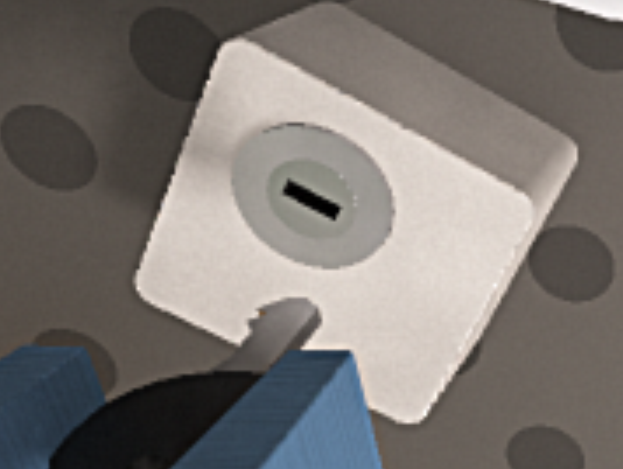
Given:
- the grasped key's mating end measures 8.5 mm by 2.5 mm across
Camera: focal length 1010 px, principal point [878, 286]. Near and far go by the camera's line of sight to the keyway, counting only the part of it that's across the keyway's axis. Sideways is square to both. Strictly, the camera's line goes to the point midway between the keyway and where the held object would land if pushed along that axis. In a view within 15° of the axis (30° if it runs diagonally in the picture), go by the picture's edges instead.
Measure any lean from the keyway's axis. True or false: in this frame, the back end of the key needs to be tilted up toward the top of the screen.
True

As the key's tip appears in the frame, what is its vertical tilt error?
Tip tilted up

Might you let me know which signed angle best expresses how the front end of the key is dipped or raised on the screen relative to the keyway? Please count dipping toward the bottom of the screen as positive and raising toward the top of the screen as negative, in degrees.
-4°

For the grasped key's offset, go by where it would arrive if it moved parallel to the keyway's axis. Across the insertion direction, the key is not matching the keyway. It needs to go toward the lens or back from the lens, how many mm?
Back from the lens, 4.5 mm.

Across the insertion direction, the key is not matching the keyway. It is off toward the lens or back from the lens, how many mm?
Toward the lens, 4.5 mm.

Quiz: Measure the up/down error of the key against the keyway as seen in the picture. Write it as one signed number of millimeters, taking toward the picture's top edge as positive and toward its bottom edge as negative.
-10.4 mm

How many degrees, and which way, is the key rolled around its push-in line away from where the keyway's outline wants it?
32° counterclockwise.

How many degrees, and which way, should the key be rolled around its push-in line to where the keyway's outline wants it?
32° clockwise.

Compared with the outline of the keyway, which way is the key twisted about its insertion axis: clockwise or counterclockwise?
It's twisted counterclockwise.
